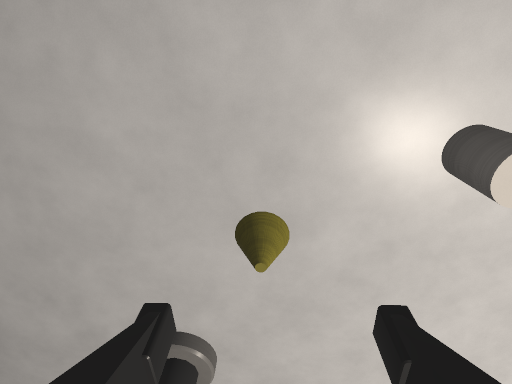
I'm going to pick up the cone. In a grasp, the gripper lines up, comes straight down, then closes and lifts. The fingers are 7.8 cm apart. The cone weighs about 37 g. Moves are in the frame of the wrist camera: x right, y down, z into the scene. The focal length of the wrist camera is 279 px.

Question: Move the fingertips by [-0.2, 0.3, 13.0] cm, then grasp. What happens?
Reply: It's held firmly, and lifts cleanly.

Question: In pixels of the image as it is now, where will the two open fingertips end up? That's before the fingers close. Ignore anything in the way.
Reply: [216, 253] and [307, 253]

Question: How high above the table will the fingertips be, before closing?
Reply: 3.2 cm
